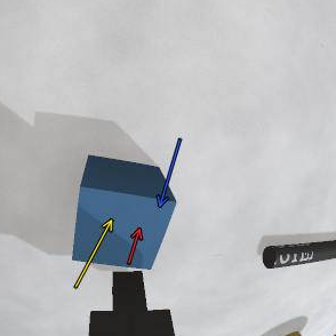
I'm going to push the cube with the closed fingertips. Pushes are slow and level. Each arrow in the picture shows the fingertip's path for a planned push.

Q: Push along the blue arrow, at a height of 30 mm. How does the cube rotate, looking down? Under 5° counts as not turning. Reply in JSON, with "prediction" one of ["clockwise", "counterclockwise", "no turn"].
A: {"prediction": "clockwise"}
